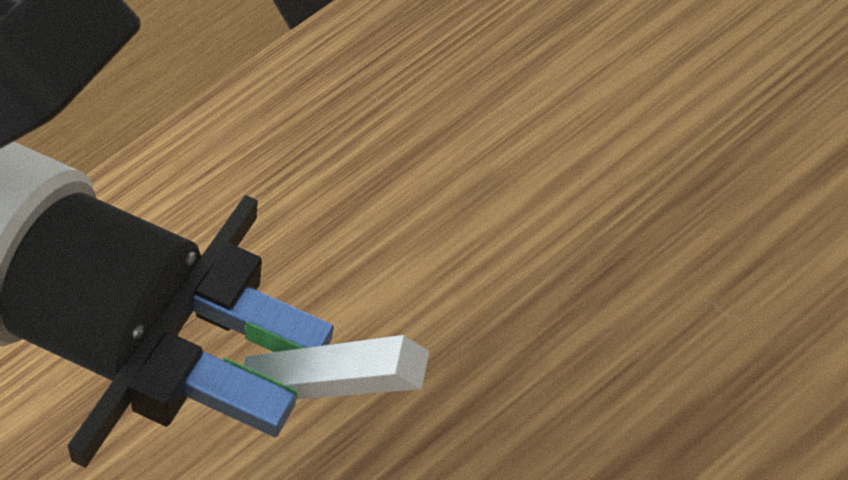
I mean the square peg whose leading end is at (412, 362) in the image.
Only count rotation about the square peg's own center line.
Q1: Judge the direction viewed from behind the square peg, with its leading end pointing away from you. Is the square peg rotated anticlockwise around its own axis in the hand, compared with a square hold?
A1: No
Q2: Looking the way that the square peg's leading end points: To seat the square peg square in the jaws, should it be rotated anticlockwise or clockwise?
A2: Anticlockwise
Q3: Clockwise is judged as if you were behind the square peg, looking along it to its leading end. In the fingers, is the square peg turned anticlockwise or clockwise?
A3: Clockwise
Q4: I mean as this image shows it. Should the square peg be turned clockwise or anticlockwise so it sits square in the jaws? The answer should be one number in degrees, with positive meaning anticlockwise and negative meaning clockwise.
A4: -17
